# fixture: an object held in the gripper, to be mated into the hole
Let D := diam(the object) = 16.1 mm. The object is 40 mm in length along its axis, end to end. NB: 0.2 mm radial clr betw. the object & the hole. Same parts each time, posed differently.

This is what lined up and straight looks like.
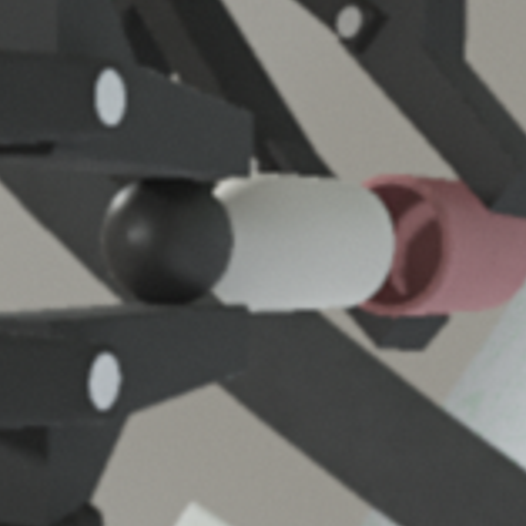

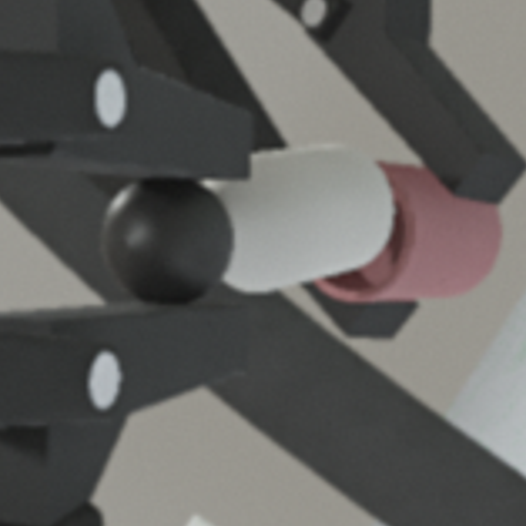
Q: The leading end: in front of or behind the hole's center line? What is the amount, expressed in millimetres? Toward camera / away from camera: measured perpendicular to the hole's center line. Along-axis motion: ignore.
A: 3.4 mm in front
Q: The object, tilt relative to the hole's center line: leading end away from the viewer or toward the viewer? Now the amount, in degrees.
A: 0.4° away
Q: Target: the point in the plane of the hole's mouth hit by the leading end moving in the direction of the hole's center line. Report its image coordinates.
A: [374, 208]
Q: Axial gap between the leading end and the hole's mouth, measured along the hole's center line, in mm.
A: 7.9 mm

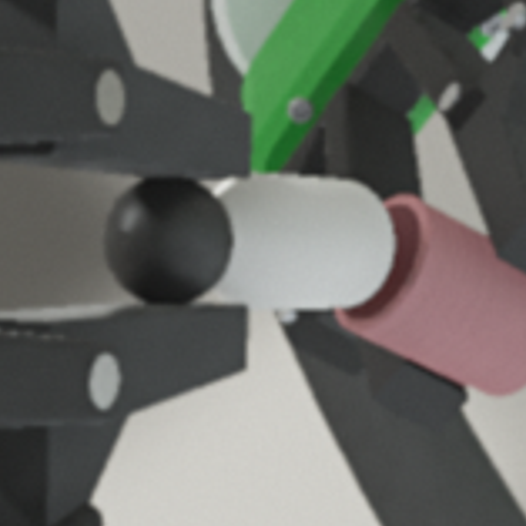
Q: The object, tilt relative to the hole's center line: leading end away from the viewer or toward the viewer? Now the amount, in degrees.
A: 29.9° away
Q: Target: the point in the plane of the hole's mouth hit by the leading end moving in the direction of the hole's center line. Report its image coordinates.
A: [377, 262]
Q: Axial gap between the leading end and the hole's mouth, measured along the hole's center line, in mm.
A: 6.0 mm
